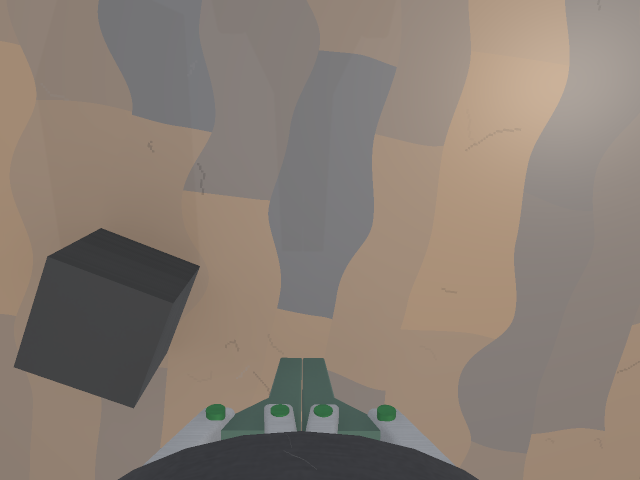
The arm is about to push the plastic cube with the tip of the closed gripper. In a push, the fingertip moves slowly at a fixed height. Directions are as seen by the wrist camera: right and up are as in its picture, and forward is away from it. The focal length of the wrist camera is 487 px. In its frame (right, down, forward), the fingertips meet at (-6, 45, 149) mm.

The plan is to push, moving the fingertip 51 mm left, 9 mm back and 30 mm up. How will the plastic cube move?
It slides, and turns counterclockwise by about 25° (seen from above).

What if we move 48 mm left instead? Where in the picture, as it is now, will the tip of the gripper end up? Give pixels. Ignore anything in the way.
(144, 386)

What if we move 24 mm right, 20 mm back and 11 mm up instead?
(390, 368)
